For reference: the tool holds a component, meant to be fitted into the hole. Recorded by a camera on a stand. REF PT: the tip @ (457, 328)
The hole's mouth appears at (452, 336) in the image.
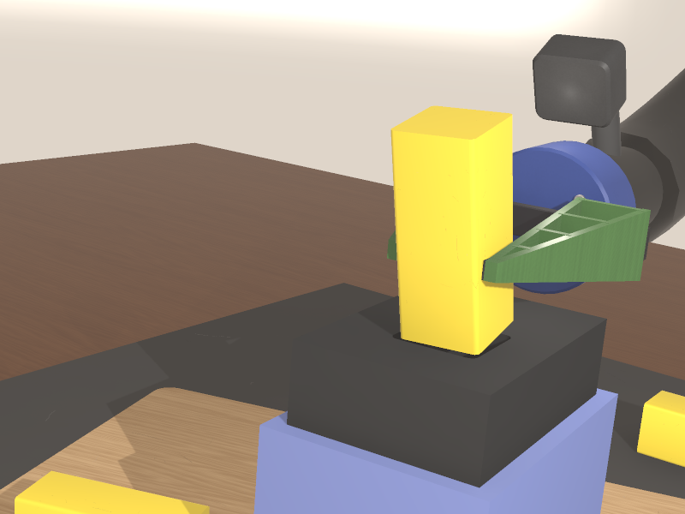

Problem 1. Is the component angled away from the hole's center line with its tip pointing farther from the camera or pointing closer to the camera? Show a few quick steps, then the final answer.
If it were straight, the component would be seen about 72° from end-on
It's seen about 63° from end-on
Its tail end leans 72 - 63 = 9° closer to the camera, so its tip points farther from the camera
So: Farther
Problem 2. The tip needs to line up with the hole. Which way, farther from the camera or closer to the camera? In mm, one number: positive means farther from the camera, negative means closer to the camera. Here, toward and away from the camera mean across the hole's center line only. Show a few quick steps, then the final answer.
Tip at (457, 328), hole at (452, 336)
Gap along the axis ≈ 5.1 mm
Pushed straight in, it lands at (456, 340)
Its miss has a component of 3.5 px closer to the camera
Scale that way ≈ 0.79 px/mm
Offset = 3.5 / 0.79 = 4.4 mm
So: 4.4
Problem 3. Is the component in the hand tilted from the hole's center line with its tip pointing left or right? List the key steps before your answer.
Tip at (457, 328)
50 mm back along its center line: (454, 209)
If it were straight, that would be at (471, 203)
The difference has a component of 16.0 px left
At about 2.66 px/mm, that's 16.0 / 2.66 = 6.0 mm
Its tail end leans asin(6.0 / 50) = 7° that way, so its tip points right
So: Right
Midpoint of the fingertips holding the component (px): (440, 260)
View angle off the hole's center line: 72°
